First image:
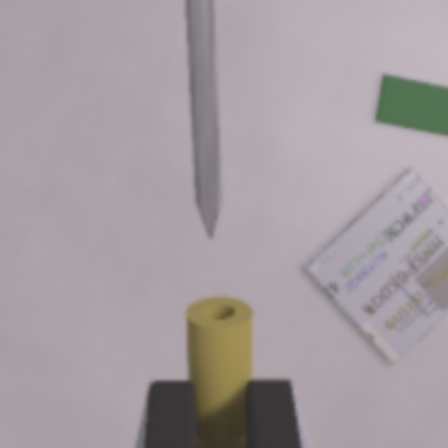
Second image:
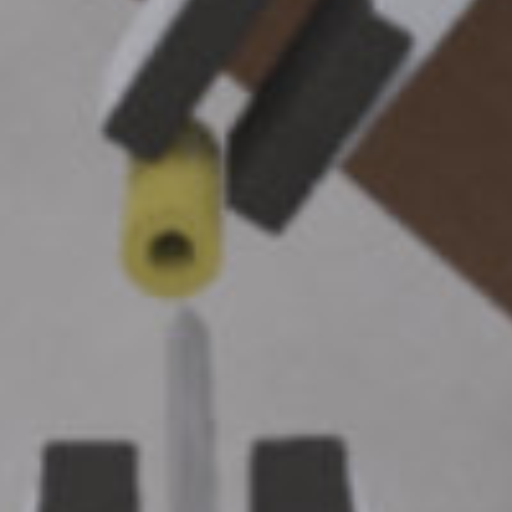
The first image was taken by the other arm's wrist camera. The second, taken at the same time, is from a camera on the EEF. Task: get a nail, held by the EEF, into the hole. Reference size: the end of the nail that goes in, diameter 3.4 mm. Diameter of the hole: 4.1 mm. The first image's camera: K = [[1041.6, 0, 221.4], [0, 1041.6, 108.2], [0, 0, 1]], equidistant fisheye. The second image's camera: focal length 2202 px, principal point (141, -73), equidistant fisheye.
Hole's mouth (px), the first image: (219, 311)
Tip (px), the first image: (210, 238)
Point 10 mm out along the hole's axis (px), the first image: (218, 241)
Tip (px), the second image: (186, 305)
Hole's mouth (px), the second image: (171, 253)
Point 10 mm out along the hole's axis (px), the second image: (169, 304)
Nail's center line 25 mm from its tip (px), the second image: (191, 468)
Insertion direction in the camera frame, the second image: [0.03, -0.27, 0.96]
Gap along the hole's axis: 10.9 mm
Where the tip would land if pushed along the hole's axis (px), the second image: (187, 249)
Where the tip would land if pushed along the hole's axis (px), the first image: (211, 315)
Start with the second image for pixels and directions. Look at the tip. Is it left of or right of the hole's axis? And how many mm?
Right, 1.4 mm
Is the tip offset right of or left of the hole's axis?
Right
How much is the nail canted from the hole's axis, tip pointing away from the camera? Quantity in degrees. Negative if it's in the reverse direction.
-1
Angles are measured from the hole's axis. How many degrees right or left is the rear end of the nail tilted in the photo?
2° right.
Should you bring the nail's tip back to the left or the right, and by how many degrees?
The right, 2°
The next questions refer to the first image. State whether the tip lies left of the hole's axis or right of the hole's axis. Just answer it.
Left
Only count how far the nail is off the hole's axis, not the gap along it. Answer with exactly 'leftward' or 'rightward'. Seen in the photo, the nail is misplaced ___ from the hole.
leftward
